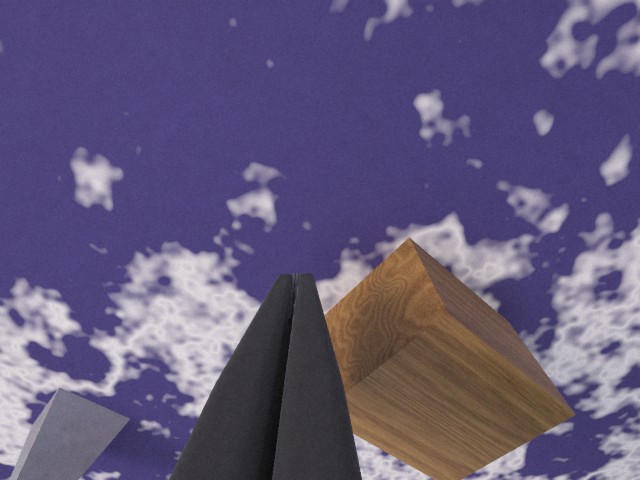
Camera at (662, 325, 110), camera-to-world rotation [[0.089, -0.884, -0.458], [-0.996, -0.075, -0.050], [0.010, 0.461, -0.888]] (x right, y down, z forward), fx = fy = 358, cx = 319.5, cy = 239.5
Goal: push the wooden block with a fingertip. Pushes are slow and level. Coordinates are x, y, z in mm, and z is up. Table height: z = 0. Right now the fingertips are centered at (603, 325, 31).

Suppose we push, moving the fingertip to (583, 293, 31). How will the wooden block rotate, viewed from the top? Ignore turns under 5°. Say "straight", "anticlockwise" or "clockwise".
straight

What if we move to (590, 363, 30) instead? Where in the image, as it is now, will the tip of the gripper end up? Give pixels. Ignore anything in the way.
(162, 326)

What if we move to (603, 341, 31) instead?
(238, 295)
